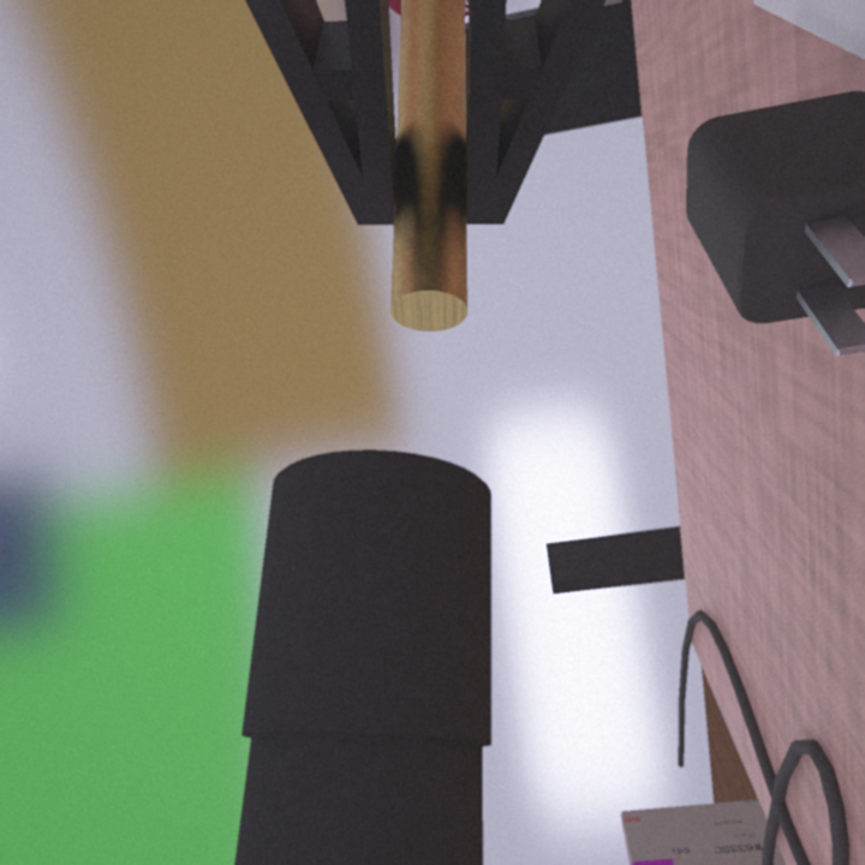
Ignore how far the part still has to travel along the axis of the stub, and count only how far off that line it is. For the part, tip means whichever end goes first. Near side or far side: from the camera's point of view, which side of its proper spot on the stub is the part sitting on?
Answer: Near side
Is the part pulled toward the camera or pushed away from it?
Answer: pulled
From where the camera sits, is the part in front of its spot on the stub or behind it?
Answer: in front
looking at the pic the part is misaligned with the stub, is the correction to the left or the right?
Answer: to the right
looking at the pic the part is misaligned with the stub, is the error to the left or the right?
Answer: to the left
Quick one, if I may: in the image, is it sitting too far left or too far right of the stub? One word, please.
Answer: left
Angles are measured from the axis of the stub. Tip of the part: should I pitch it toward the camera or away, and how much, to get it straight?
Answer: Toward, 2°
